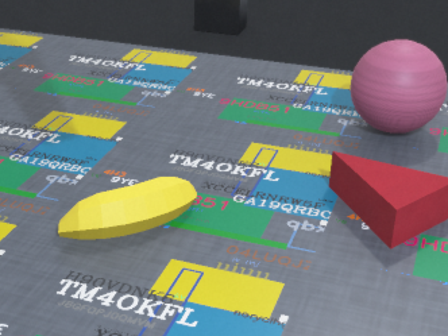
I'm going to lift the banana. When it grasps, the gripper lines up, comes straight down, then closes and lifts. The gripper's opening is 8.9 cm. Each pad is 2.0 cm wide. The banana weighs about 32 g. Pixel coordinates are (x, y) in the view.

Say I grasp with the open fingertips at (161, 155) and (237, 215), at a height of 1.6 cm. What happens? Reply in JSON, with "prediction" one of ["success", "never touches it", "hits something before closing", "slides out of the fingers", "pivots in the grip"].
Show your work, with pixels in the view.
Way in: clear.
The fingers overlap it by 0.4 cm from their tips.
They meet a corner or a slope.
That's too steep for friction to hold.
Answer: {"prediction": "slides out of the fingers"}
